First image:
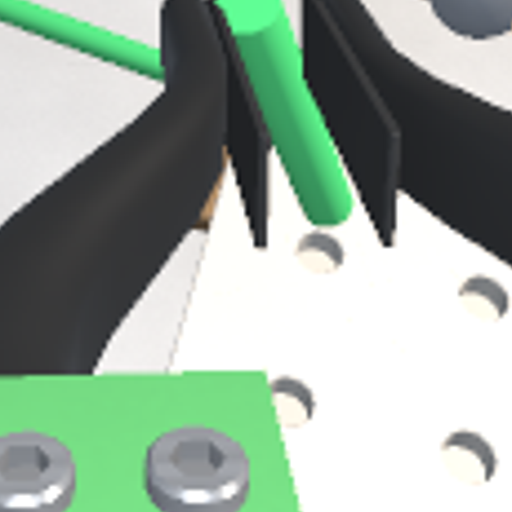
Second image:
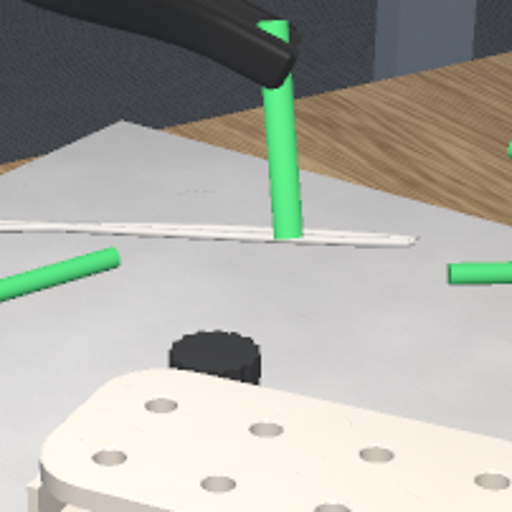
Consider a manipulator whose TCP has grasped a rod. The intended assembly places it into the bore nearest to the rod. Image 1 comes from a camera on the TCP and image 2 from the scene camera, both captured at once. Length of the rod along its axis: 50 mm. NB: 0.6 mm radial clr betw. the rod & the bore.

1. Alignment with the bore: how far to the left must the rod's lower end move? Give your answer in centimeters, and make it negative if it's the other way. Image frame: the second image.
0.4
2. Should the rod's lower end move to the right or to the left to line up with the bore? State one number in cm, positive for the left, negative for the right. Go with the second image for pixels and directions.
0.4
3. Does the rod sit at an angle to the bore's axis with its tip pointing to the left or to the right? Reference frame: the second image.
Right
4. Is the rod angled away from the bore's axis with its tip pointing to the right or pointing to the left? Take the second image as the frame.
Right
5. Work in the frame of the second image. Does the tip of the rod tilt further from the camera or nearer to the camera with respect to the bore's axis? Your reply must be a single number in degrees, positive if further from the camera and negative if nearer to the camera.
-18.8
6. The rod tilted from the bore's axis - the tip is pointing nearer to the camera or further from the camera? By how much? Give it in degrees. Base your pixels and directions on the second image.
Nearer, 18.8 degrees
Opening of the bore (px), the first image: (287, 400)
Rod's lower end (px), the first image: (327, 203)
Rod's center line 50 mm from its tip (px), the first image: (247, 5)
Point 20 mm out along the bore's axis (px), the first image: (302, 343)
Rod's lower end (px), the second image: (288, 237)
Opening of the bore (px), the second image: (266, 428)
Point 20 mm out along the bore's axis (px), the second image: (268, 357)
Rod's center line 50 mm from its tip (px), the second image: (272, 21)
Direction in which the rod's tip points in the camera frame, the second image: [0.09, 0.98, 0.17]
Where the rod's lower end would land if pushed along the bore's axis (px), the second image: (283, 429)
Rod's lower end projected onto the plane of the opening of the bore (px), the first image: (284, 376)
